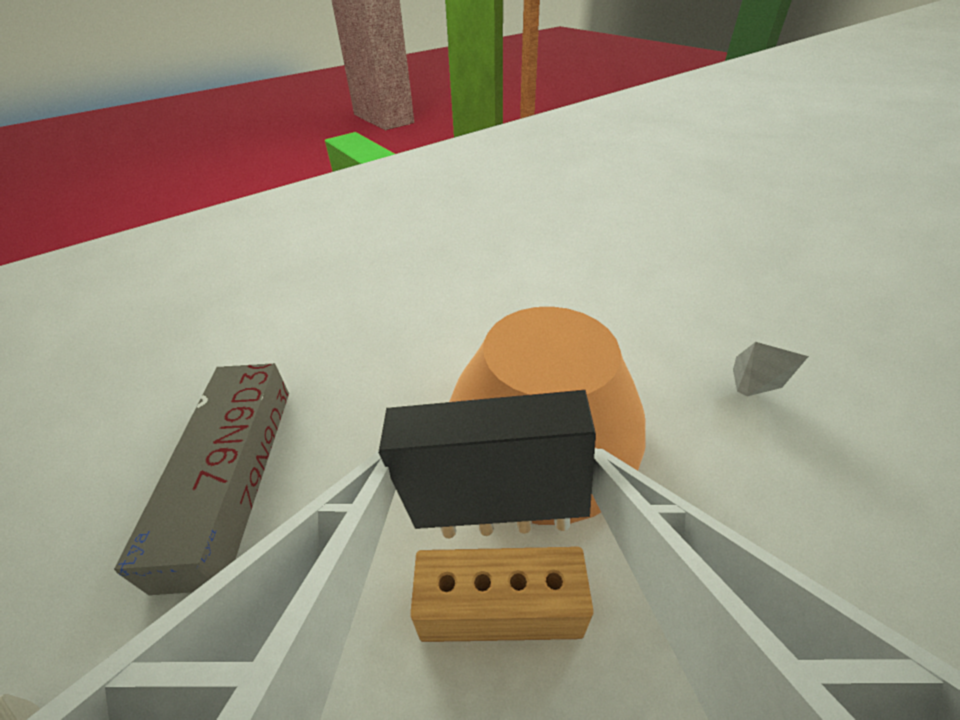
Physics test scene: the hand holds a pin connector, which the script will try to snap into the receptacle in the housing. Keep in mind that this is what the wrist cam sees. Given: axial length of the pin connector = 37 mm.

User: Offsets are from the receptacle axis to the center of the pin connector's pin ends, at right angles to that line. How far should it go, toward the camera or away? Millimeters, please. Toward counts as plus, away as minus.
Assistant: +5.8 mm
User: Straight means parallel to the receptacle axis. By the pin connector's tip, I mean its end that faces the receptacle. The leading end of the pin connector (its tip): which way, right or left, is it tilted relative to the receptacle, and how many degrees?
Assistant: Right, 6°
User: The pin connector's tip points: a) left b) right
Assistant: b
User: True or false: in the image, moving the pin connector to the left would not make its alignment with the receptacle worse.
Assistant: True
